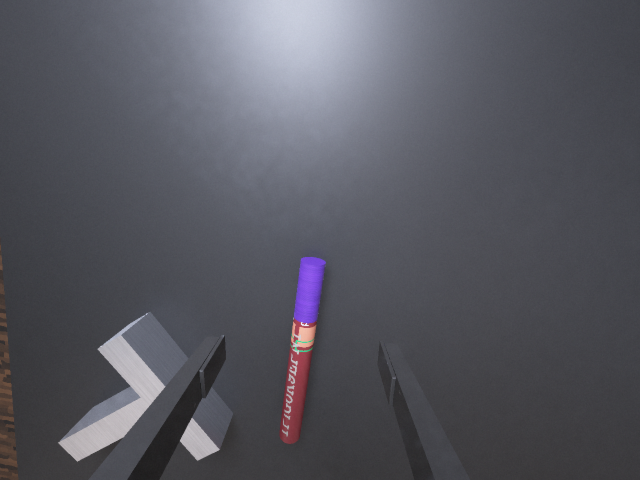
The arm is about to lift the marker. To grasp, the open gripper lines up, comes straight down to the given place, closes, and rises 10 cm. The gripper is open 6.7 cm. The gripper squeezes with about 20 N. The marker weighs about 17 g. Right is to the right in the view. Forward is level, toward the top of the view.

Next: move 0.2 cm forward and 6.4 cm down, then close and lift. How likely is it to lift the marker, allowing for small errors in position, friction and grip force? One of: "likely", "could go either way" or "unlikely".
likely

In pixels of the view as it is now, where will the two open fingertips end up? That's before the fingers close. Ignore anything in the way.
(259, 284) and (360, 288)

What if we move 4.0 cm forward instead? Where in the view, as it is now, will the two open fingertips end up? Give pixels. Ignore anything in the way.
(217, 259) and (383, 265)

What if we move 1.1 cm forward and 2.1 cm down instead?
(238, 302) and (371, 306)

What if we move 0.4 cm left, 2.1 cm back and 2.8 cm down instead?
(239, 349) and (359, 353)

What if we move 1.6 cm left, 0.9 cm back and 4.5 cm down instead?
(226, 313) and (336, 317)
